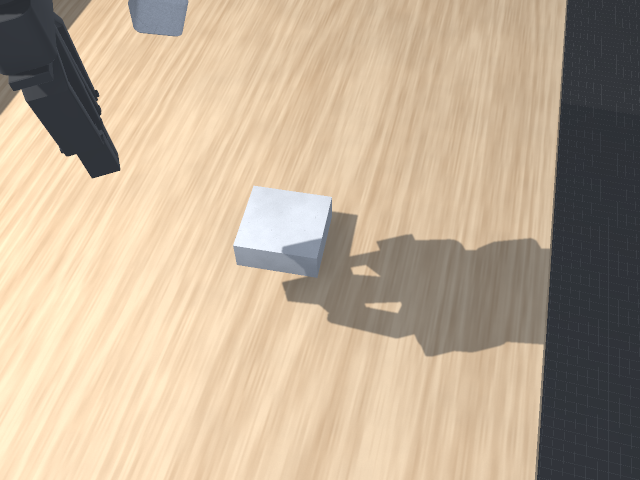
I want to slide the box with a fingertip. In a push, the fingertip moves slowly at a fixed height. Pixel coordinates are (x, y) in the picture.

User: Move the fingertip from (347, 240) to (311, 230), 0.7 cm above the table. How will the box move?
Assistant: It slides, and turns counterclockwise by about 20° (seen from above).
